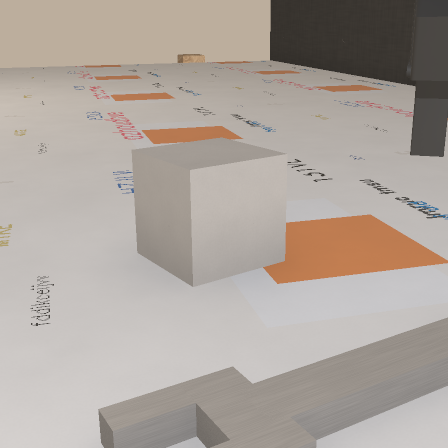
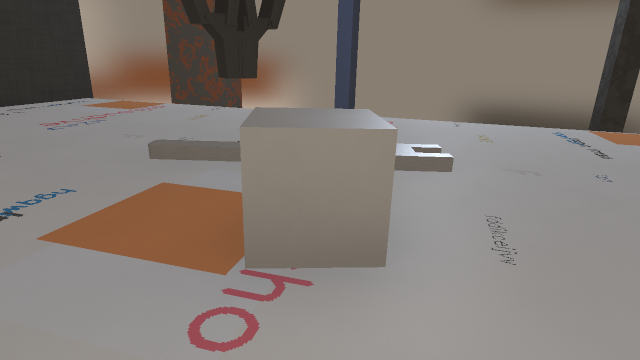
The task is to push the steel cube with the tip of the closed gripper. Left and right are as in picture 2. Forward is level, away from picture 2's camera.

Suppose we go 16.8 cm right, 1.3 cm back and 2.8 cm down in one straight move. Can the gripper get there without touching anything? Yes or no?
Yes
